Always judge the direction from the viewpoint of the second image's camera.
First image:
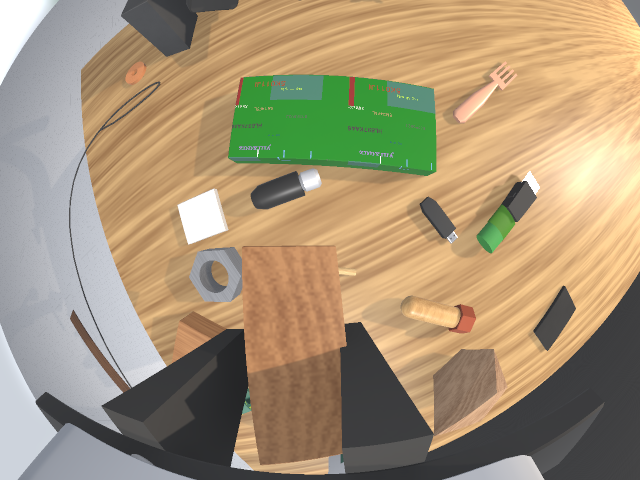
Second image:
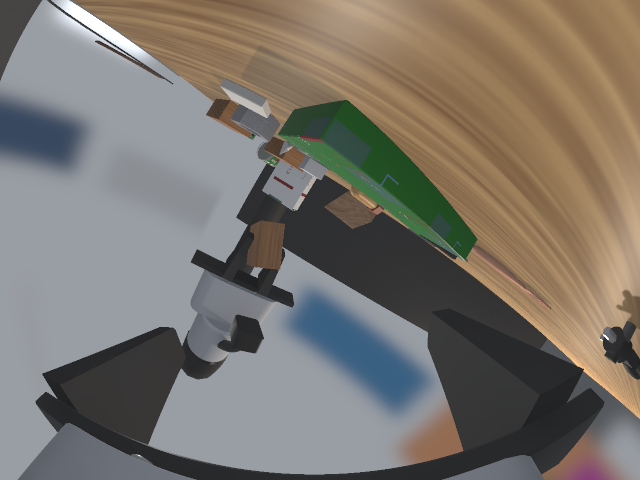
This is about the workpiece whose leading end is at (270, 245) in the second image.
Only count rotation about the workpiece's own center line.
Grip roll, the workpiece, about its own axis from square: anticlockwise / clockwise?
Anticlockwise
